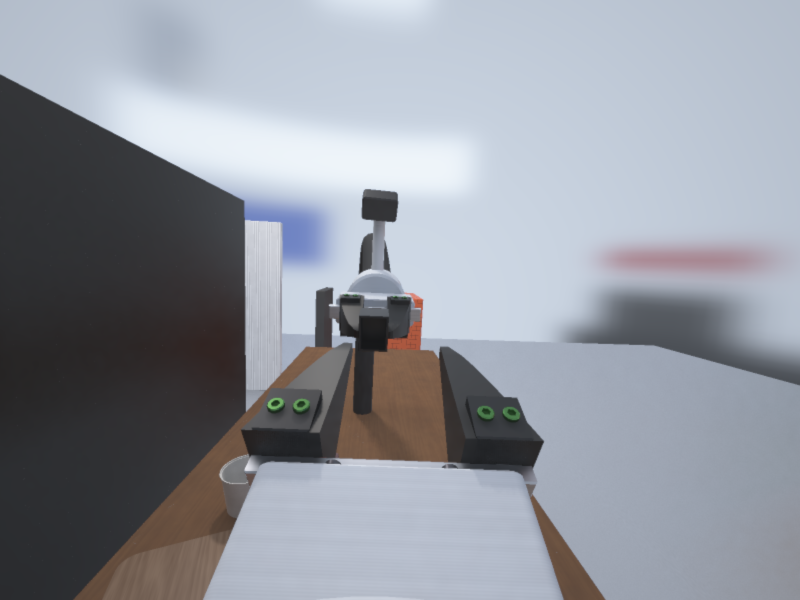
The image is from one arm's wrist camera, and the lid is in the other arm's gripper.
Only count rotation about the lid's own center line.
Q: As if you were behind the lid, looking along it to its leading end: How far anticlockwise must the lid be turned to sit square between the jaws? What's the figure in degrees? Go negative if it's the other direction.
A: 0.0
